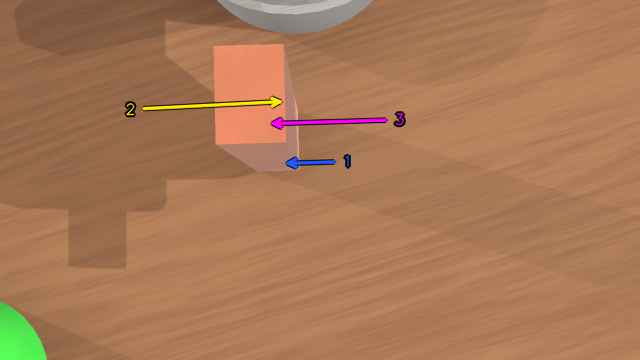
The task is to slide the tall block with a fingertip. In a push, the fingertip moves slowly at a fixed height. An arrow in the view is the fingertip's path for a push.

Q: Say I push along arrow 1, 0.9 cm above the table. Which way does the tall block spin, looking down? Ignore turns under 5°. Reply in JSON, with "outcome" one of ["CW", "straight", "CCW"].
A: {"outcome": "CW"}

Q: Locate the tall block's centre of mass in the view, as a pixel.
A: [267, 123]
